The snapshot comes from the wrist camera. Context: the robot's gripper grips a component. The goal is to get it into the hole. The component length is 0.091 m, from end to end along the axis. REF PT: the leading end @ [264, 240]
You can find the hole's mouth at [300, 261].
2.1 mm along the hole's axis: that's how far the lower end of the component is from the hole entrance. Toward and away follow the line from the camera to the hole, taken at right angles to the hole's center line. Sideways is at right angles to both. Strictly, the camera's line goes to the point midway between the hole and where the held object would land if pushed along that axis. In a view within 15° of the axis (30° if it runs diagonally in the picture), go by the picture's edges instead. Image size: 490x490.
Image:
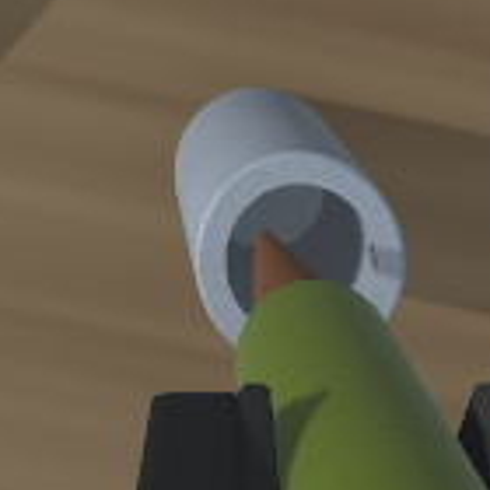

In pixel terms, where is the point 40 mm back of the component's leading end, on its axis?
[341, 424]
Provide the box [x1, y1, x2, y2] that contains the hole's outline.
[225, 184, 375, 340]
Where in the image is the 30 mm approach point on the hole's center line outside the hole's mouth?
[362, 389]
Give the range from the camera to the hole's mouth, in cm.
13.8 cm
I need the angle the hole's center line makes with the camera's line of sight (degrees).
17 degrees
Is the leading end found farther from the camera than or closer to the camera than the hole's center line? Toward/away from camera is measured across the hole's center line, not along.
closer
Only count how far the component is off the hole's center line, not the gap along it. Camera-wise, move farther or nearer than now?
Farther
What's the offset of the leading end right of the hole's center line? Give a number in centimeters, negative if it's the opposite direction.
-0.21
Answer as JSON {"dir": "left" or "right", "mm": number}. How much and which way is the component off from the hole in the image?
{"dir": "left", "mm": 2.1}
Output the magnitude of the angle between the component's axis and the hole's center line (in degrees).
0 degrees
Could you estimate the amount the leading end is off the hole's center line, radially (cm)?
0.40 cm
